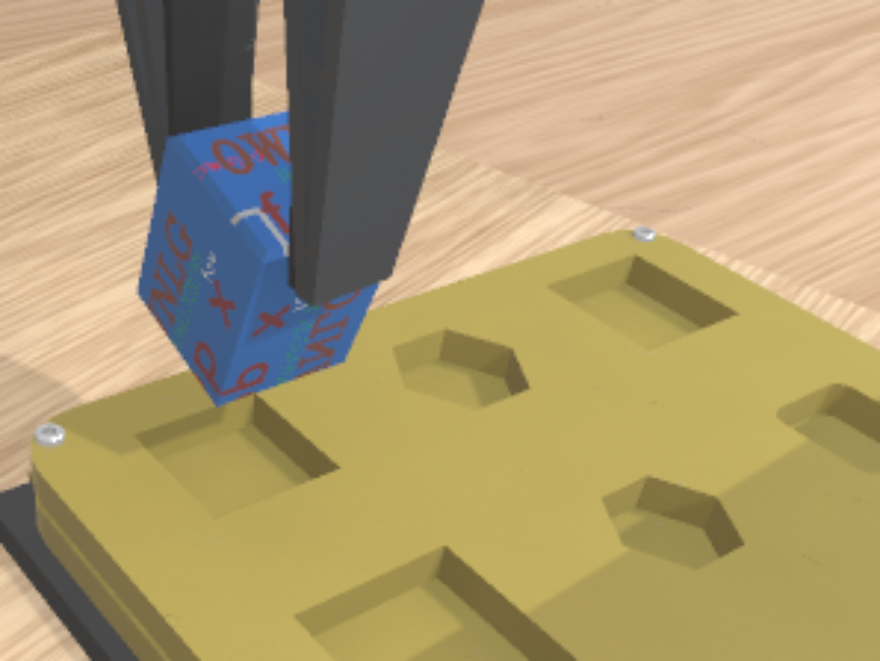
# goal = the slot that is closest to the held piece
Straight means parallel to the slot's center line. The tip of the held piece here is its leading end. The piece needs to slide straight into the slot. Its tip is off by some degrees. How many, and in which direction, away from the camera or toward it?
14 degrees, away from the camera.
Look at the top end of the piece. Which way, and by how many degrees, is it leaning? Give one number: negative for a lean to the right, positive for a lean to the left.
-10°
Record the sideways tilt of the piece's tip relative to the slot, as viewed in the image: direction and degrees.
Left, 10°
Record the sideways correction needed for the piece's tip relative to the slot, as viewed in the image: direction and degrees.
Right, 10°
